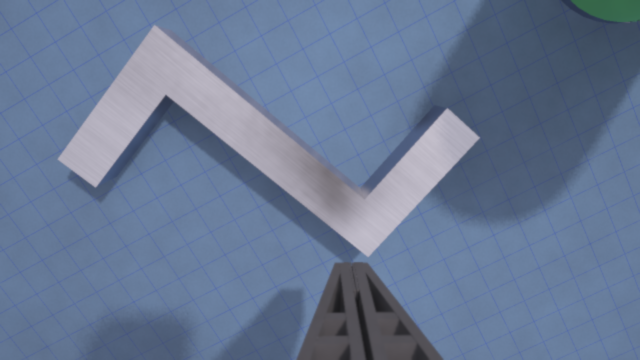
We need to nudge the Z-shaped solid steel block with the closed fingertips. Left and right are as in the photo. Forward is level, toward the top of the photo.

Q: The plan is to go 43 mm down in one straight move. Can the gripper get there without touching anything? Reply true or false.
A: false
